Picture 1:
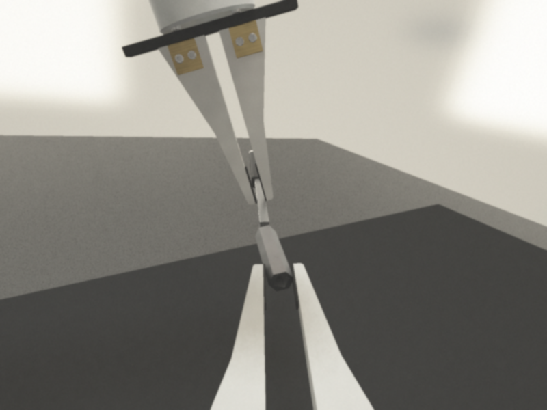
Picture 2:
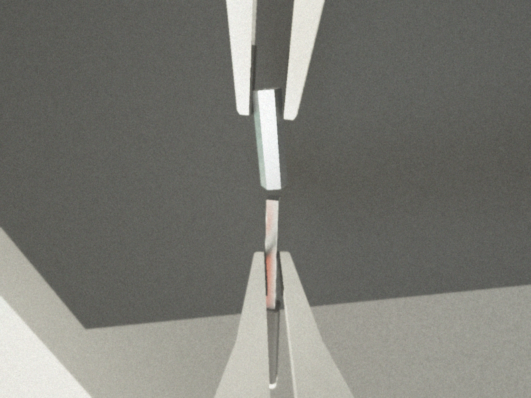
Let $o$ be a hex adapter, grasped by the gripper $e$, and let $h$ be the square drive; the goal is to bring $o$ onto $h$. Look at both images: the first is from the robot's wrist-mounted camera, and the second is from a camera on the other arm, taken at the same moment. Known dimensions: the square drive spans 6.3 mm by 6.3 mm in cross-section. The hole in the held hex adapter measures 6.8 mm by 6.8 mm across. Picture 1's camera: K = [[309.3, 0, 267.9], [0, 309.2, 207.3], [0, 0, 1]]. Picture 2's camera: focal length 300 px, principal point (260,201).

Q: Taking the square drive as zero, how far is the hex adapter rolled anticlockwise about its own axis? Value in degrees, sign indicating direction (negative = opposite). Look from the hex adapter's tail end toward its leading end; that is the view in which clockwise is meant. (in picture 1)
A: -21
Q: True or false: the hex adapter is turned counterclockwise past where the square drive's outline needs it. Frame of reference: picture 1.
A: False
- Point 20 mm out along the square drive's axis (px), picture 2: (274,161)
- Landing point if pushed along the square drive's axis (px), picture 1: (264,228)
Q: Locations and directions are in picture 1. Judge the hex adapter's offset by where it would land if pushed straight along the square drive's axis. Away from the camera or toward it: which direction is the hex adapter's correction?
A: Toward the camera.
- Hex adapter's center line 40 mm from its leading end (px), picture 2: (268,106)
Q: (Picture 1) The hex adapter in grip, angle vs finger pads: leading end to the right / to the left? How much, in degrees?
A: Left, 9°
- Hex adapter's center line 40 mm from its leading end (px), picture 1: (278,272)
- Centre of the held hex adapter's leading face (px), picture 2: (274,185)
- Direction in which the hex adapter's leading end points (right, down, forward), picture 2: [0.09, 0.90, 0.42]
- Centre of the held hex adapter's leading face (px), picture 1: (265,233)
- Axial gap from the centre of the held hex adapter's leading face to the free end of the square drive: 6.3 mm
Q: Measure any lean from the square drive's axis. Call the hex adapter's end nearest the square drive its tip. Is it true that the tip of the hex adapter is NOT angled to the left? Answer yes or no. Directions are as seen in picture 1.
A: no
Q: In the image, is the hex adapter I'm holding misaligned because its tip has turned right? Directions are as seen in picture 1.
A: No
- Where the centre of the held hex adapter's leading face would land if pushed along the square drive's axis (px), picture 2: (274,196)
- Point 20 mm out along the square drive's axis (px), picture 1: (266,242)
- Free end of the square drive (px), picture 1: (264,225)
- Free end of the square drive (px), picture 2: (273,197)
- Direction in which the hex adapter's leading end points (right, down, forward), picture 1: [-0.18, -0.46, 0.87]
